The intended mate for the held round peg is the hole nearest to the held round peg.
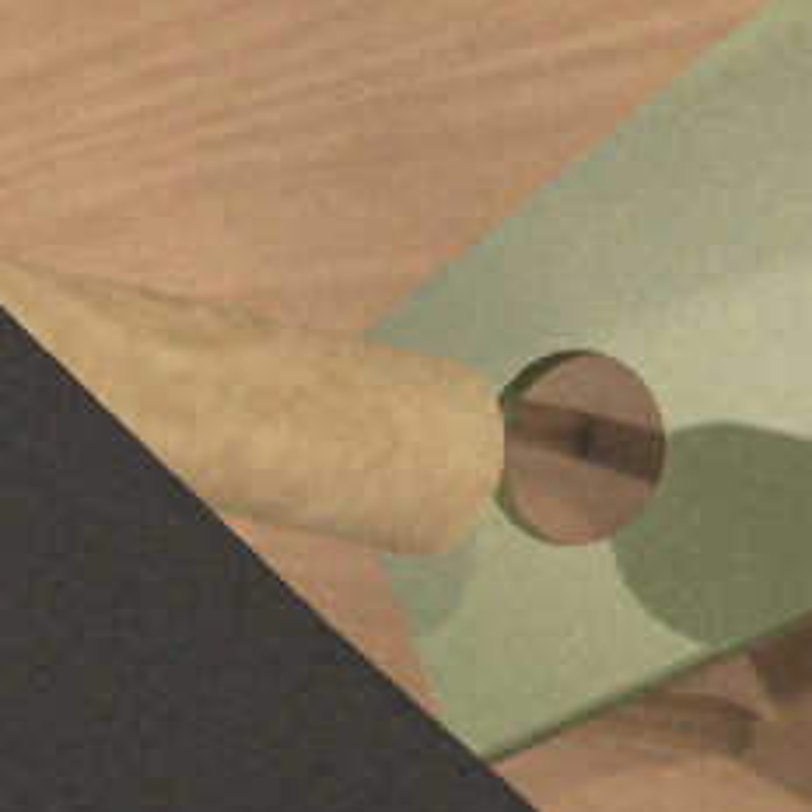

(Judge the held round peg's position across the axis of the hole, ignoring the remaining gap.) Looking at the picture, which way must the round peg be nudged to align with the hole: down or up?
Up
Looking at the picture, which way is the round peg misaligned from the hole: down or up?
Down
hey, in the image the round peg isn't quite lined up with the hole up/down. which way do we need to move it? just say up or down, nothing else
up
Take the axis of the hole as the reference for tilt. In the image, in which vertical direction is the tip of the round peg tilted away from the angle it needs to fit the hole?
Down
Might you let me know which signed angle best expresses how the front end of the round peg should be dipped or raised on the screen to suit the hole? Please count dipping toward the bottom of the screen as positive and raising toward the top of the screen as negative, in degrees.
-2°
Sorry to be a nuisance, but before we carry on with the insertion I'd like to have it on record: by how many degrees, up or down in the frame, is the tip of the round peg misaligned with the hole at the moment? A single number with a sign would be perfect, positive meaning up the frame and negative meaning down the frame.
-2°
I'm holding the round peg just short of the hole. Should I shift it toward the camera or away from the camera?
I should shift it away from the camera.
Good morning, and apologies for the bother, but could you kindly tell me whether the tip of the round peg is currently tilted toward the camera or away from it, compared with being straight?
Toward
